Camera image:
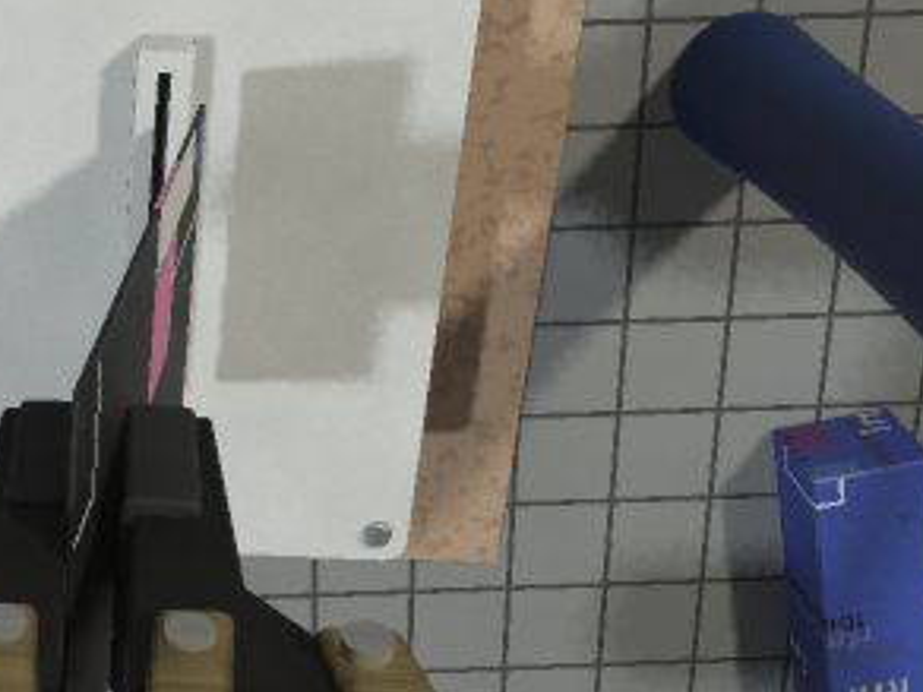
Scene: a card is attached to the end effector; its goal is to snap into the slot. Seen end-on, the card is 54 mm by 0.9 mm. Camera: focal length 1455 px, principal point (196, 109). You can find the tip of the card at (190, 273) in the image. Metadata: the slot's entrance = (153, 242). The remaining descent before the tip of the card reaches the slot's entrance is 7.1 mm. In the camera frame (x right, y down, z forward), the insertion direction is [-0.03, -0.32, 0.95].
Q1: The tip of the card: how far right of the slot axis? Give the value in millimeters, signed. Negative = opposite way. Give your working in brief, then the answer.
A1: Tip at (190, 273), slot at (153, 242)
Gap along the axis ≈ 7.1 mm
Pushed straight in, it lands at (188, 254)
Its miss has a component of 35.3 px right
Scale that way ≈ 6.45 px/mm
Offset = 35.3 / 6.45 = 5.5 mm
Answer: +5.5
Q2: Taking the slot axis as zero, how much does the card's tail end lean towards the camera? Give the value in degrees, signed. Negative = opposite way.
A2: +1
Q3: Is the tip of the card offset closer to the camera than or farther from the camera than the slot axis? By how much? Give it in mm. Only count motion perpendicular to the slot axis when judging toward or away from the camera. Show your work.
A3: Tip at (190, 273), slot at (153, 242)
Gap along the axis ≈ 7.1 mm
Pushed straight in, it lands at (188, 254)
Its miss has a component of 12.6 px farther from the camera
Scale that way ≈ 5.92 px/mm
Offset = 12.6 / 5.92 = 2.1 mm
Answer: 2.1 mm farther
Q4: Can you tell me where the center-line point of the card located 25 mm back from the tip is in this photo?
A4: (164, 350)
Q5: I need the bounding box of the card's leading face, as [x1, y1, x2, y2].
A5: [175, 112, 205, 423]
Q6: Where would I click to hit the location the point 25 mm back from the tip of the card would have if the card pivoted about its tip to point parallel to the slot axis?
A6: (194, 352)
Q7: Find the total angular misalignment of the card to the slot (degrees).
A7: 9
